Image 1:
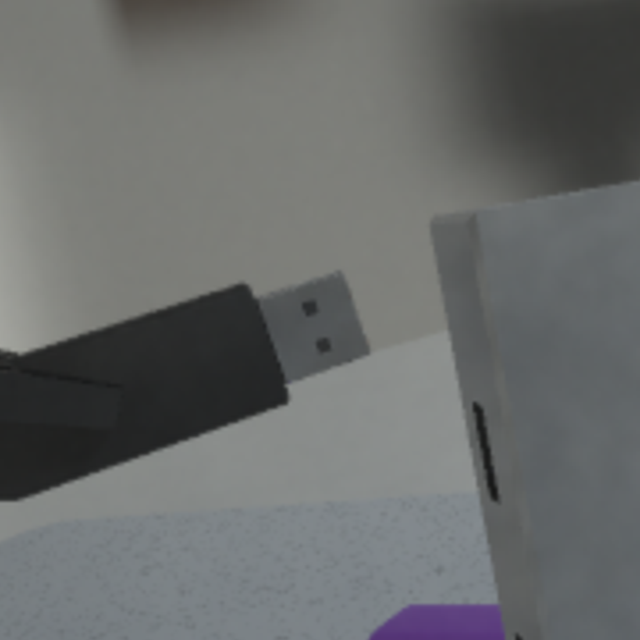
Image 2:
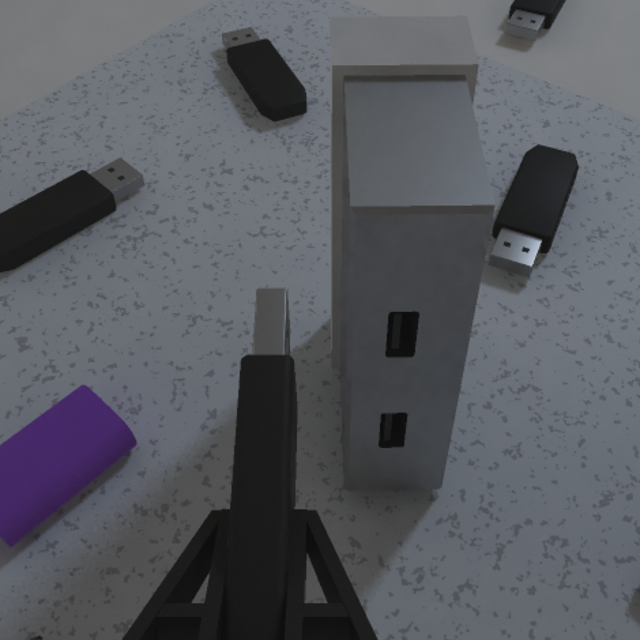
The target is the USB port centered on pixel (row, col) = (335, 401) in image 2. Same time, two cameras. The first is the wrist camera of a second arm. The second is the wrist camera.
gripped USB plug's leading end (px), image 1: (355, 311)
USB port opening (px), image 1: (486, 452)
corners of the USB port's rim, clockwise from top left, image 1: (471, 400), (482, 405), (500, 506), (489, 497)
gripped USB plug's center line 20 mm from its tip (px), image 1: (209, 361)
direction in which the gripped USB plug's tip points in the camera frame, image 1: [0.89, -0.33, 0.30]
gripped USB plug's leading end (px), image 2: (274, 309)
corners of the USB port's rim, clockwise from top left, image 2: (388, 311), (419, 311), (414, 357), (385, 357)
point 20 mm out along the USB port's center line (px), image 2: (411, 435)
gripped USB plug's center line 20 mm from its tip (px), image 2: (268, 435)
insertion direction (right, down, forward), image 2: [-0.01, -0.71, 0.71]
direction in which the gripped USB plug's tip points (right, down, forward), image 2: [0.00, -0.80, 0.60]
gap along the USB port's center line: 9.5 mm
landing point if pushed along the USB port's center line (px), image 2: (276, 263)
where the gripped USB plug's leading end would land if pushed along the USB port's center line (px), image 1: (423, 298)

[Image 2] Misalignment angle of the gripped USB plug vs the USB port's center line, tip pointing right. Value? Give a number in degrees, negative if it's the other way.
1

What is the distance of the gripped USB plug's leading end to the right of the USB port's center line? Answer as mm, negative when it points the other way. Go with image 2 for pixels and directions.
-20.4

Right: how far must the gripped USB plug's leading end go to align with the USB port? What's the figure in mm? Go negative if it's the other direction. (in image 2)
20.4

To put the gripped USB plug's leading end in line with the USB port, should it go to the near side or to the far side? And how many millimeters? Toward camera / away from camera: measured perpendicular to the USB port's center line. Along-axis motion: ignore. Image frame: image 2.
19.2 mm to the far side

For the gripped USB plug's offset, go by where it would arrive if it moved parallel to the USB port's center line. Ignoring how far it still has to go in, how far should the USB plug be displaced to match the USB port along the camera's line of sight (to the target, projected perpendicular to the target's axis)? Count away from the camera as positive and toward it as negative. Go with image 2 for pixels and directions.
+19.2 mm

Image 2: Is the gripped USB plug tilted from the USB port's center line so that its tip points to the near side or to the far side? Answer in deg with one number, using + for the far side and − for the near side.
-8

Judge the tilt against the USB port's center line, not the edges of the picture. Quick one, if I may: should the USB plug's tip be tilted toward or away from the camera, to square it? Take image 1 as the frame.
Away

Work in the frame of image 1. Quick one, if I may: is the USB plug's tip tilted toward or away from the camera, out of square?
Toward
